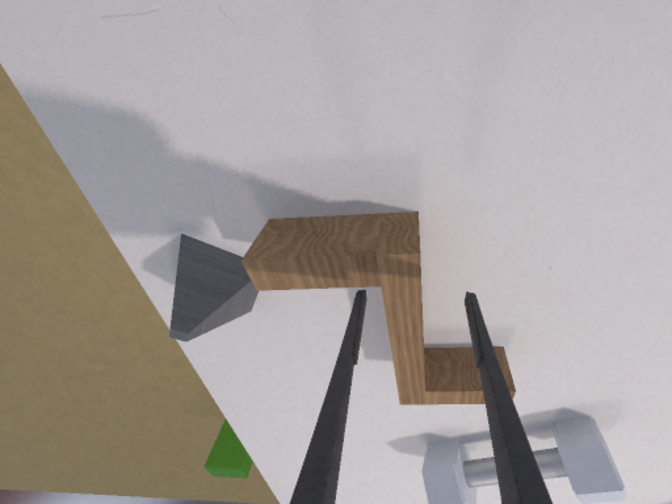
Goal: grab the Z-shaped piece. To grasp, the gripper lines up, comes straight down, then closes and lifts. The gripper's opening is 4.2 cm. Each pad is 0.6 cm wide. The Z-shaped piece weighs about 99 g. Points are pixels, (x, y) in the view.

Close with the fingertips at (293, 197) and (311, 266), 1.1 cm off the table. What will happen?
It's held firmly, and lifts cleanly.
